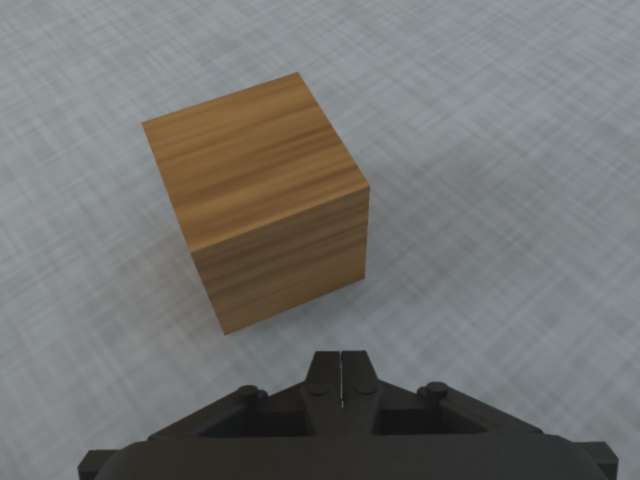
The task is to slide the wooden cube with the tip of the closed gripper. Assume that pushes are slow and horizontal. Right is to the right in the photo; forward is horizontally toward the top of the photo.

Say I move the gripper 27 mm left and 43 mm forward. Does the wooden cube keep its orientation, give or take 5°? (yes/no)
no
